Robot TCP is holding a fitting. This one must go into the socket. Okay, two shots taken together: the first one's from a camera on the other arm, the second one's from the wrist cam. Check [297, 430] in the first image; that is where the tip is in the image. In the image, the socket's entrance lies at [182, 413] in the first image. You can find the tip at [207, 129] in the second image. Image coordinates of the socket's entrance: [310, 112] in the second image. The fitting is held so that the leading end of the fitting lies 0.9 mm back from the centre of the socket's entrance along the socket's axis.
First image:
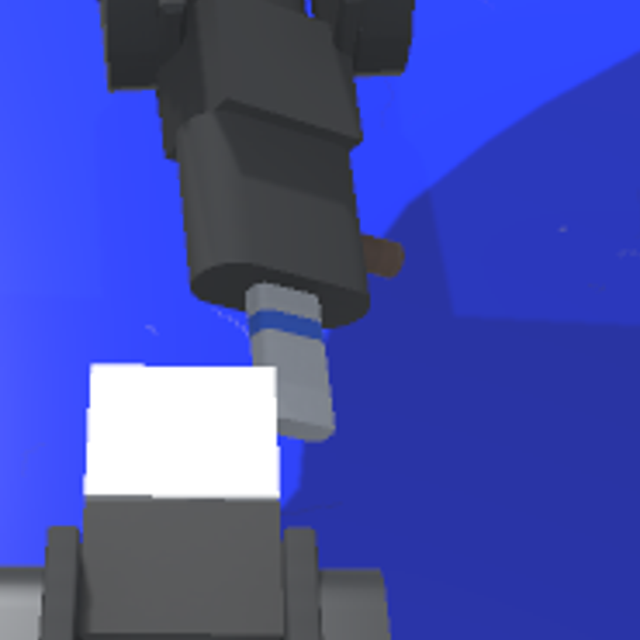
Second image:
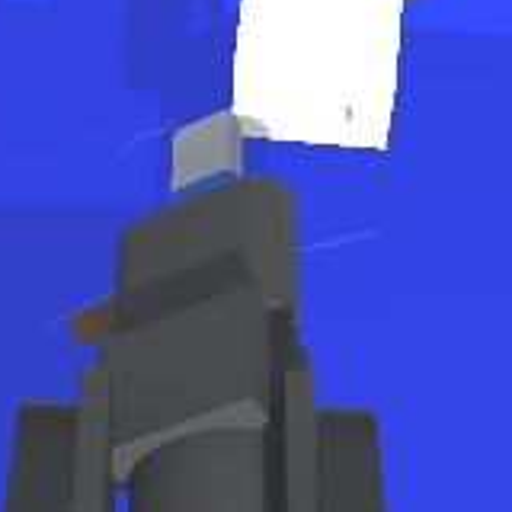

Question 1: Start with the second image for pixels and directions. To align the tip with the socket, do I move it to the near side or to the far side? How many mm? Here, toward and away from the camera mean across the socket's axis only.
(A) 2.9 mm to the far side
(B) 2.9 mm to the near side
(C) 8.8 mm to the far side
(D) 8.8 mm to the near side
B
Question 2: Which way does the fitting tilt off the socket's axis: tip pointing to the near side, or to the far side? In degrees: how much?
far side, 18°
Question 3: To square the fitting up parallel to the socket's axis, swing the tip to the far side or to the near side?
near side
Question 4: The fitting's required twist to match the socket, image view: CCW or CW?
CW
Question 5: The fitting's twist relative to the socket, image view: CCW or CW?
CCW
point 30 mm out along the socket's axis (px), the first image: [184, 149]
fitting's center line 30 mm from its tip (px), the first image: [256, 88]
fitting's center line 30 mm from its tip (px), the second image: [202, 408]
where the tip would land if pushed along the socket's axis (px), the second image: [208, 119]
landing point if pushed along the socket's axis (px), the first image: [298, 439]
